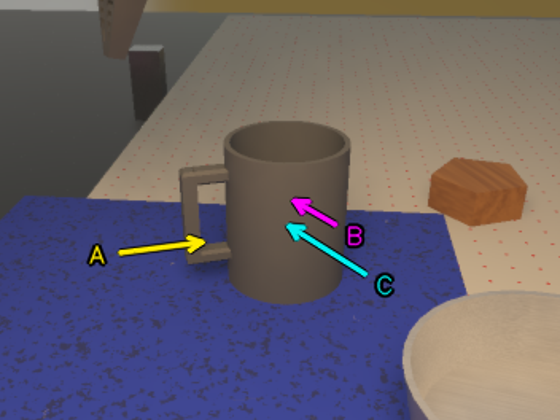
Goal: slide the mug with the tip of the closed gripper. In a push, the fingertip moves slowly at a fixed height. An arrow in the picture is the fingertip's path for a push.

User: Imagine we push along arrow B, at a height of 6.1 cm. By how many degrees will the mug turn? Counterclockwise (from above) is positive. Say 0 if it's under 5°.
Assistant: 0

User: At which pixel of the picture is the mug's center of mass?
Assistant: (276, 220)
